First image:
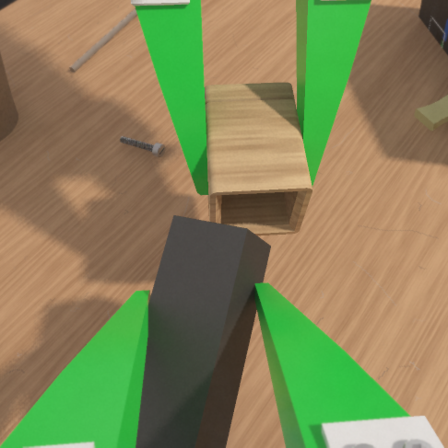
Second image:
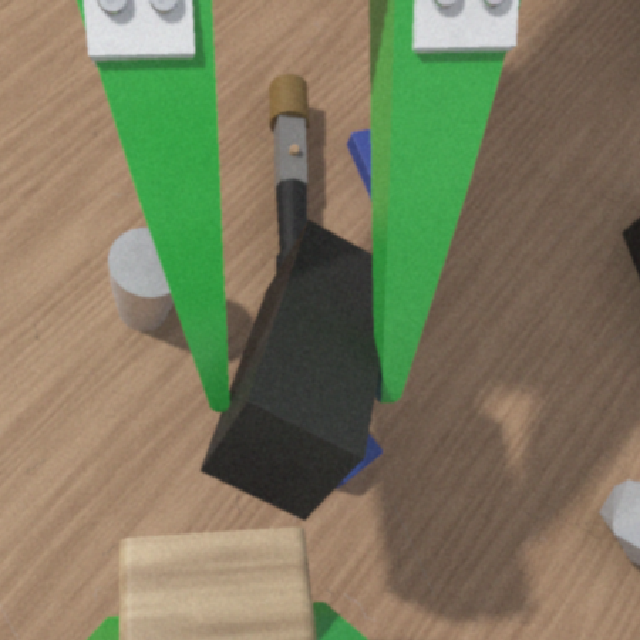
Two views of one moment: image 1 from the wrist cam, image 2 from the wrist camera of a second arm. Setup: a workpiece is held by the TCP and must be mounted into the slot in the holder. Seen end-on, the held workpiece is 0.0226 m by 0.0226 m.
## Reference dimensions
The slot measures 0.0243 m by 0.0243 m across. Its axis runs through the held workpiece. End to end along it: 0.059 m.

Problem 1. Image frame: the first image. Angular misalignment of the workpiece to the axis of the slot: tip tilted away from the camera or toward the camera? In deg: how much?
17 degrees toward
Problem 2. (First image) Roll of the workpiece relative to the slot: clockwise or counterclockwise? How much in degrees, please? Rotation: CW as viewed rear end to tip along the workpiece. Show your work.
Across its tip, its midline runs from (190, 224) to (260, 237)
Matched to the slot, that would run from (186, 221) to (262, 240)
So it's rolled about 21° counterclockwise
=> 21 degrees counterclockwise
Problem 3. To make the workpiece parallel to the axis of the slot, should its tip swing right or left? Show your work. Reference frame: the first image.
Tip at (224, 230)
50 mm back along its center line: (178, 412)
If it were straight, that would be at (239, 420)
The difference has a component of 65.6 px left
At about 3.97 px/mm, that's 65.6 / 3.97 = 16.5 mm
Its rear end leans asin(16.5 / 50) = 19° that way, so its tip points right
=> Left
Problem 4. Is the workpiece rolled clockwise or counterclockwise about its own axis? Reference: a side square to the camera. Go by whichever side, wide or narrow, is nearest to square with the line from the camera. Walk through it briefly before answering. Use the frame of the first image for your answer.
Across its tip, its midline runs from (190, 224) to (260, 237)
Square to the camera, that would run from (186, 221) to (261, 240)
So it's rolled about 24° counterclockwise
=> Counterclockwise
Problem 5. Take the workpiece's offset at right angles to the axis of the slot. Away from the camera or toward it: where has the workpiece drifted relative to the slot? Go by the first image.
Toward it
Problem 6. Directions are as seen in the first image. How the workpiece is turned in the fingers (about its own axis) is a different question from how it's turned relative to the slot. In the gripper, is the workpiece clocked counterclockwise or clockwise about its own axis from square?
Counterclockwise
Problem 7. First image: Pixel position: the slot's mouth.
(258, 214)
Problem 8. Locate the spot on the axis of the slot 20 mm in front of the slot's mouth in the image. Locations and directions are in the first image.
(265, 271)
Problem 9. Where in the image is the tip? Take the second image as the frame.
(278, 465)
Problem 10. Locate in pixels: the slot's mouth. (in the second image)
(214, 558)
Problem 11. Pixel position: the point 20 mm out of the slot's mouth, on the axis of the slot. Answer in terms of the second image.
(208, 461)
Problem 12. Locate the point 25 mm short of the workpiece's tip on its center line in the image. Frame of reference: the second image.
(302, 374)
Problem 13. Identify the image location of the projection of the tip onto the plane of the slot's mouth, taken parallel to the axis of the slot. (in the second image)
(284, 530)
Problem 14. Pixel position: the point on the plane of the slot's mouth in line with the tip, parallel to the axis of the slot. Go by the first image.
(221, 194)
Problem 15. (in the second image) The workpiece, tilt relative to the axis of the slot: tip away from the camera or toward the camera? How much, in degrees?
19 degrees toward
